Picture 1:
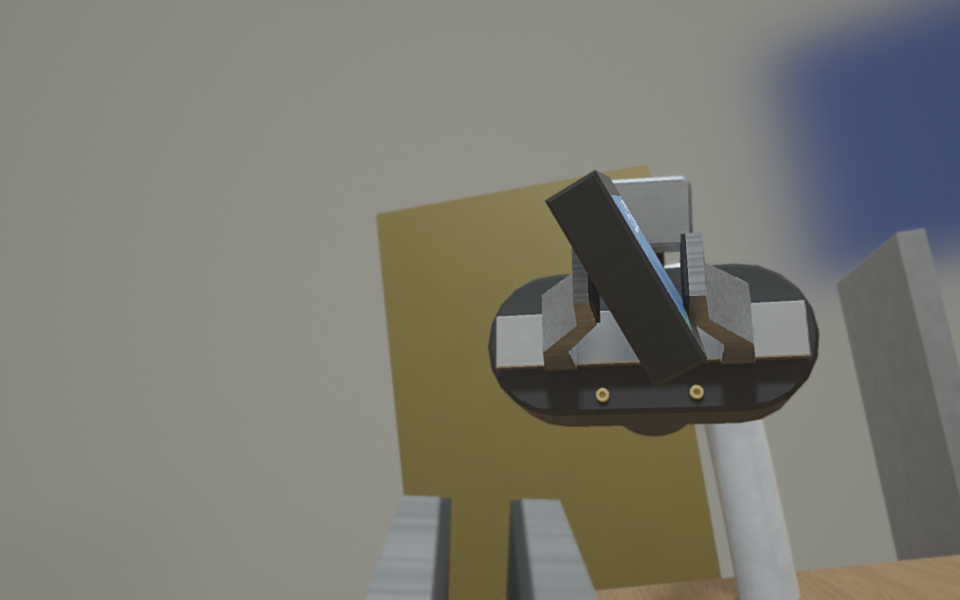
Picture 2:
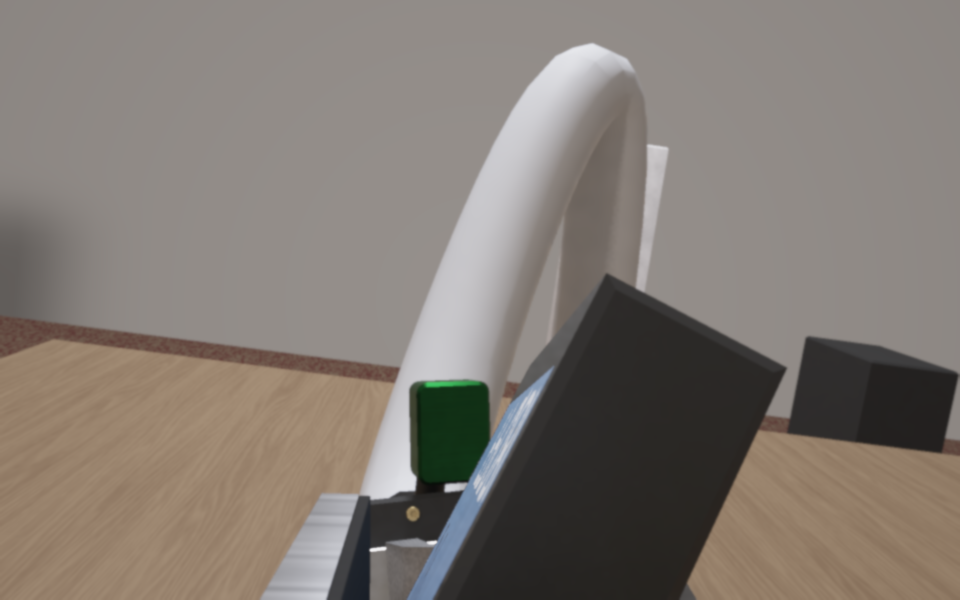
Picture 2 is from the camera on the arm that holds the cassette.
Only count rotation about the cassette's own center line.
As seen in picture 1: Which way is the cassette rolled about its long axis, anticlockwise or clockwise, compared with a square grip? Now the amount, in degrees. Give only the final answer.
27° anticlockwise

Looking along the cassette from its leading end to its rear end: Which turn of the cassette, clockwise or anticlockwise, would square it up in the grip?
clockwise
